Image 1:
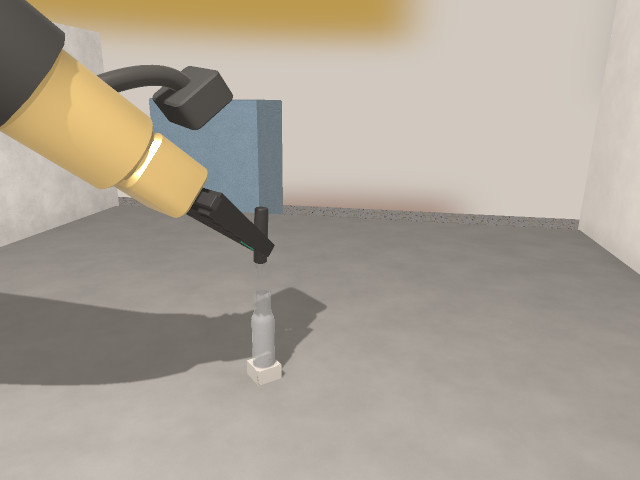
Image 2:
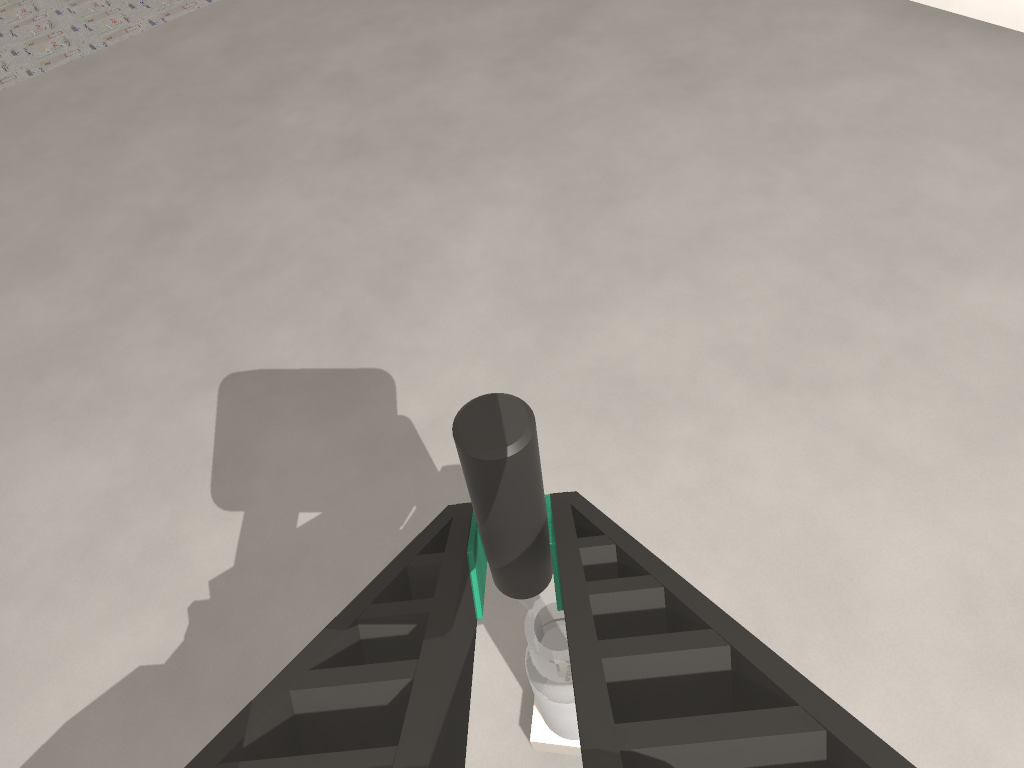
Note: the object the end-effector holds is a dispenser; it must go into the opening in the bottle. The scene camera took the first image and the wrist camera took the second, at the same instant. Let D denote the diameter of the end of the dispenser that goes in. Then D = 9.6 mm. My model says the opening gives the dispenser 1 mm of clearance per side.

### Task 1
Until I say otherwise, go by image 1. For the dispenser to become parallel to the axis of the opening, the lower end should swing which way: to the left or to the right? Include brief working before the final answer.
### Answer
Lower end at (259, 279)
50 mm back along its center line: (261, 227)
If it were straight, that would be at (258, 228)
The difference has a component of 2.7 px to the right
At about 1.11 px/mm, that's 2.7 / 1.11 = 2.4 mm
Its top leans asin(2.4 / 50) = 3° that way, so its lower end points to the left
Answer: right

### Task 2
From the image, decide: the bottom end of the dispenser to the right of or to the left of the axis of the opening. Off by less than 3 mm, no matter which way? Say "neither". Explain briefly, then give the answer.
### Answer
Lower end at (259, 279), opening at (262, 292)
Gap along the axis ≈ 10.4 mm
Pushed straight in, it lands at (259, 289)
Its miss has a component of 2.2 px to the left
Scale that way ≈ 1.07 px/mm
Offset = 2.2 / 1.07 = 2.1 mm
Answer: neither

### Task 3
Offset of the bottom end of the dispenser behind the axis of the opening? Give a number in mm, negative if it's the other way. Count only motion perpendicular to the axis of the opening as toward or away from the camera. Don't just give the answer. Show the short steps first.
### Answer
Image 1: lower end at (259, 279), opening at (262, 292)
Image 2: lower end at (529, 605), opening at (558, 625)
Let g be the gap along the axis, d the offset away from image 1's camera, and s the offset to the right in image 1
s ≈ -2.0 mm
In image 1 it looks 11.7 mm out along the axis: 0.92 g + 0.38 d = 11.7
In image 2 it looks -5.5 mm across the axis (right is positive): -0.74 d + 0.67 s = -5.5
Solving: g = 10.4 mm, d = 5.6 mm
Answer: 5.6

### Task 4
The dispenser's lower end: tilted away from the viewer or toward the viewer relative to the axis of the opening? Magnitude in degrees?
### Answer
toward, 1°
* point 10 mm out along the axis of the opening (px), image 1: (261, 282)
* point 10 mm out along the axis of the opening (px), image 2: (555, 611)
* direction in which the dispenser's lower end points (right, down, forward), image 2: [0.09, 0.65, 0.75]
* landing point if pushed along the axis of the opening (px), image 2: (533, 620)
